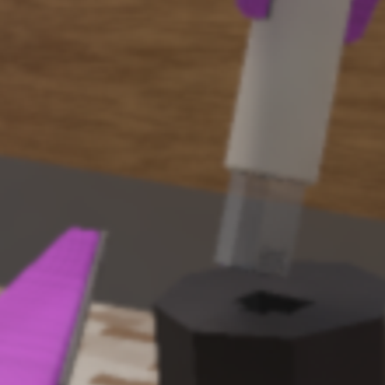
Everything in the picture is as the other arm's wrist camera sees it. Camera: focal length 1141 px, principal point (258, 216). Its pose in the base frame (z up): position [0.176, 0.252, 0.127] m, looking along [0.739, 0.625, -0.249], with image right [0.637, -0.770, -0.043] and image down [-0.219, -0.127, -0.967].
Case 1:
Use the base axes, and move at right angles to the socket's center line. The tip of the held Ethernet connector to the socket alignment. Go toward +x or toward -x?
+x
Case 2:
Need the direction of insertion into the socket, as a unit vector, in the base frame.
[0.00, 0.00, -1.00]
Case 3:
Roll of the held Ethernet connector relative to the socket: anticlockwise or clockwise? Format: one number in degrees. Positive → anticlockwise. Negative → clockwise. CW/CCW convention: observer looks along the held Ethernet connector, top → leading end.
-21
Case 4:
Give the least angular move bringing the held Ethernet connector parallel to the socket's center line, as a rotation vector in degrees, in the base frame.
[-2, -19, 0]
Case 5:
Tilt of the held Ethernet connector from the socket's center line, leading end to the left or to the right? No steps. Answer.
left
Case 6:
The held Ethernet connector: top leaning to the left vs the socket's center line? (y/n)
no
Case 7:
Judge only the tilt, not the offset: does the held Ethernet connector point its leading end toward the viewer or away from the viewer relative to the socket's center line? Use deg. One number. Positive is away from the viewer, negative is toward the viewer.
-13
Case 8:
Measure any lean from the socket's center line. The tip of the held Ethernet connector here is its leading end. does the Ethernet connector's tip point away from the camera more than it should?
no
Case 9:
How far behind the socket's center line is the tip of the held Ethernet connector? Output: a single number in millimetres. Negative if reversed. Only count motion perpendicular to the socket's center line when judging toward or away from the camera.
-3.2
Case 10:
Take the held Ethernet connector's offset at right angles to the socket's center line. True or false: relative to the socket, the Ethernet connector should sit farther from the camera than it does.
True
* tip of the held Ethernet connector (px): (251, 270)
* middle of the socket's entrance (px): (273, 301)
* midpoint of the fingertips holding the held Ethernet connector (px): (299, 29)
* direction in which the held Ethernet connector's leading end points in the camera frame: [-0.19, 0.98, 0.02]
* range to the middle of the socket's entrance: 18.7 cm
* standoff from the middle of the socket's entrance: 6.6 mm
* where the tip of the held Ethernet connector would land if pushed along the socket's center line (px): (253, 309)
